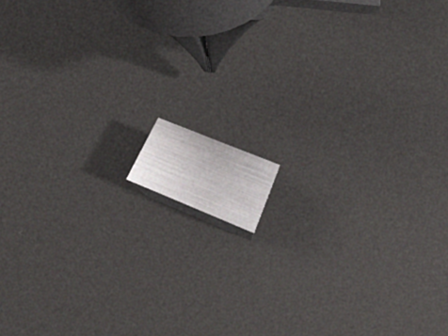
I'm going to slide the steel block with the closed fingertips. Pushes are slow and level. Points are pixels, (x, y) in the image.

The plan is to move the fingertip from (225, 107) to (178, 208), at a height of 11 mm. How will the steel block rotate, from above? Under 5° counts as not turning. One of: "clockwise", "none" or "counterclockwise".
counterclockwise
